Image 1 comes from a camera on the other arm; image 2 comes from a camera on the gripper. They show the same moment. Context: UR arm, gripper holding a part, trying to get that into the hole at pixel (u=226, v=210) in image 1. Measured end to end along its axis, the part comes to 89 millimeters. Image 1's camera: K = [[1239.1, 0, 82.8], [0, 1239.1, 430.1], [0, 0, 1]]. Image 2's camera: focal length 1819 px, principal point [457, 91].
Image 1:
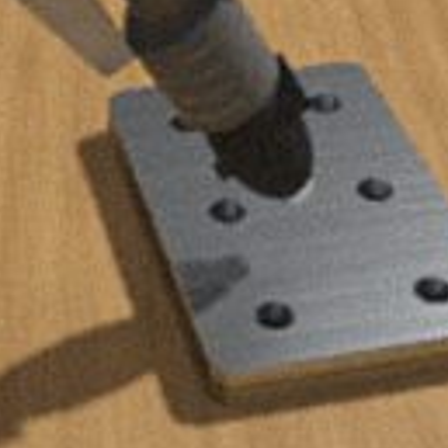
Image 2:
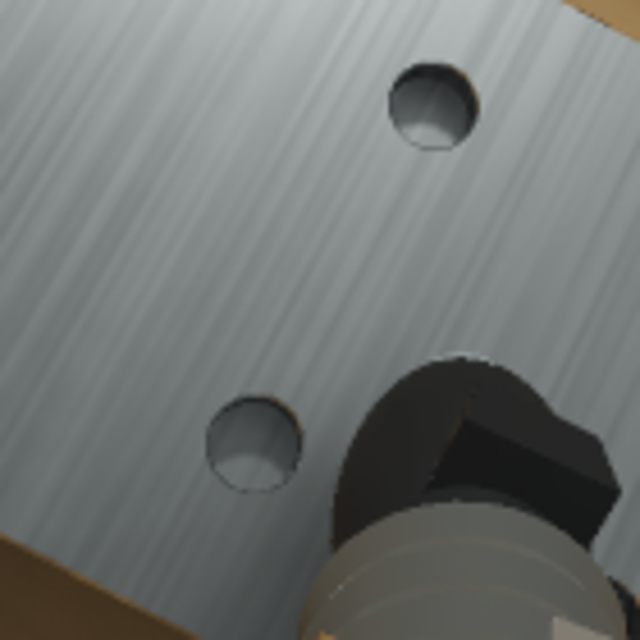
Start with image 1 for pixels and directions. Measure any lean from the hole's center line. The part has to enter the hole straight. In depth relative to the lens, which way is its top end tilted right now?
Toward the lens
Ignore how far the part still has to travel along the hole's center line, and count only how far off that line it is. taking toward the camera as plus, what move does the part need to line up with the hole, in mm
-8.3 mm
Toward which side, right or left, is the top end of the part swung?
left
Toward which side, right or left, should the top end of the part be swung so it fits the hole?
right
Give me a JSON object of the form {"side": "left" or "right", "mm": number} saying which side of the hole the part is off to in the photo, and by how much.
{"side": "right", "mm": 14.4}
